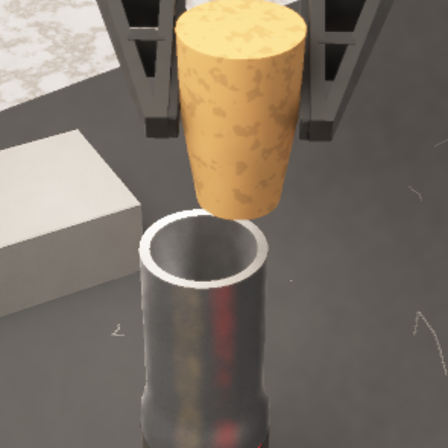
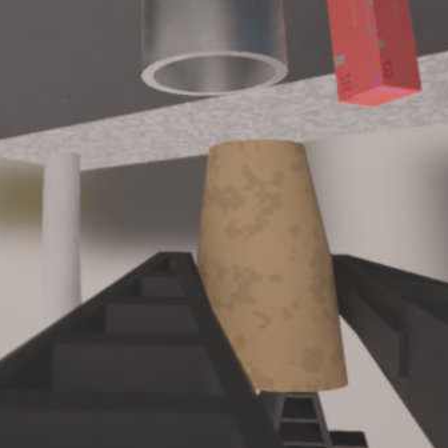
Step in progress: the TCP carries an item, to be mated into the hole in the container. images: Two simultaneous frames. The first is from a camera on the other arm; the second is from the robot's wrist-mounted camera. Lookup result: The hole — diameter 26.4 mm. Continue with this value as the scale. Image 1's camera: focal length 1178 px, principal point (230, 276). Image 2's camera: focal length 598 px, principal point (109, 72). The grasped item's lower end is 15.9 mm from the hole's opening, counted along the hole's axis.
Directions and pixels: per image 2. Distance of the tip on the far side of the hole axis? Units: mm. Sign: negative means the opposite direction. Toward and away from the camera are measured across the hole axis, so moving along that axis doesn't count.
2.0

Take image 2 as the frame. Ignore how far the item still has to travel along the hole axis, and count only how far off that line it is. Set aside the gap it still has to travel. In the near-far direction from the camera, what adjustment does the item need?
Move it nearer the camera.

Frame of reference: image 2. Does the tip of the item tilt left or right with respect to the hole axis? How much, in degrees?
0 degrees
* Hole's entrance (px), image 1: (203, 247)
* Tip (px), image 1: (238, 195)
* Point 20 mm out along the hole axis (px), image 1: (202, 179)
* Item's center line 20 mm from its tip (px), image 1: (239, 122)
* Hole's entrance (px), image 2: (213, 75)
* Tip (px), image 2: (255, 148)
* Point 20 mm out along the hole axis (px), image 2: (217, 167)
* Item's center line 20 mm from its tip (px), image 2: (261, 247)
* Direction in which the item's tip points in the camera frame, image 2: [0.02, -0.95, 0.31]
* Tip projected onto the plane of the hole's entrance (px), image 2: (251, 76)
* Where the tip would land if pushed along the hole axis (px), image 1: (237, 248)

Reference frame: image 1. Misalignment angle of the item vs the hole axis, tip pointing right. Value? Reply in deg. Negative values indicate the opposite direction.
0
